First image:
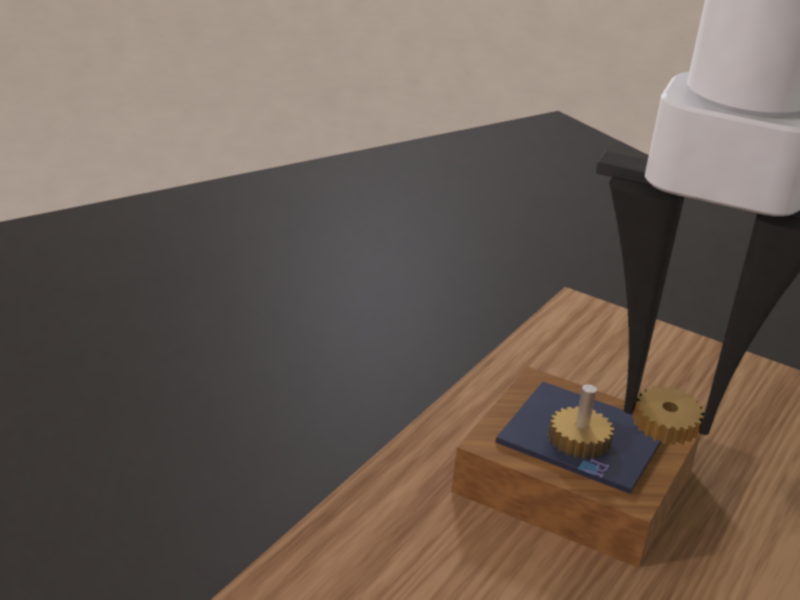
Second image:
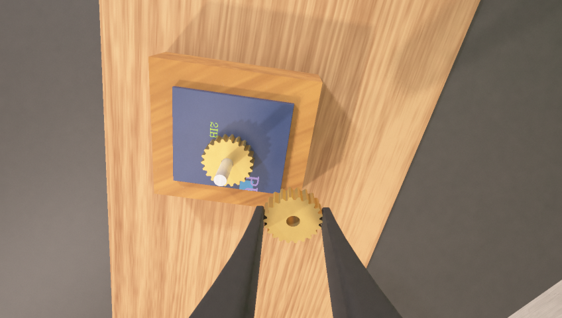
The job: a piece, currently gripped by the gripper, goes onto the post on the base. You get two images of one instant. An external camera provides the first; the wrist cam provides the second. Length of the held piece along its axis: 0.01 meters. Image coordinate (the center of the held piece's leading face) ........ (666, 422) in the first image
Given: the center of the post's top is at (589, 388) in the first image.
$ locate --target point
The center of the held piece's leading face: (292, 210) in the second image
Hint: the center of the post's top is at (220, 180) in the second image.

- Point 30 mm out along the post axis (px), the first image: (599, 338)
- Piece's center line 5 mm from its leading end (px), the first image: (668, 414)
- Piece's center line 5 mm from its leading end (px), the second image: (292, 215)
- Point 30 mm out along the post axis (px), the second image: (207, 209)
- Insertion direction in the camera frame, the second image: [0.02, -0.43, 0.90]
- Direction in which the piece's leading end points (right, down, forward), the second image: [-0.01, -0.51, 0.86]
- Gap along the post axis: 3.7 mm
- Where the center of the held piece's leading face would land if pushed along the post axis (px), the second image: (292, 206)
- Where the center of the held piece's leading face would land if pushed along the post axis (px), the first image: (664, 428)
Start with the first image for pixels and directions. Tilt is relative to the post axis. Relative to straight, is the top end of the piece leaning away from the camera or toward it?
It leans 5 degrees toward the camera.
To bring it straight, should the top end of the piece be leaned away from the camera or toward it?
Lean it 5 degrees away from the camera.
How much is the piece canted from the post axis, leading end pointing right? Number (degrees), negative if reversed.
-1
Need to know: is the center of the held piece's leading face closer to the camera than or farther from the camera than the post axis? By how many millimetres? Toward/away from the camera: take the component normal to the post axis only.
19.9 mm closer
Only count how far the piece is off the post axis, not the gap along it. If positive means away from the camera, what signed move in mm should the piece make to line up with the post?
+19.9 mm
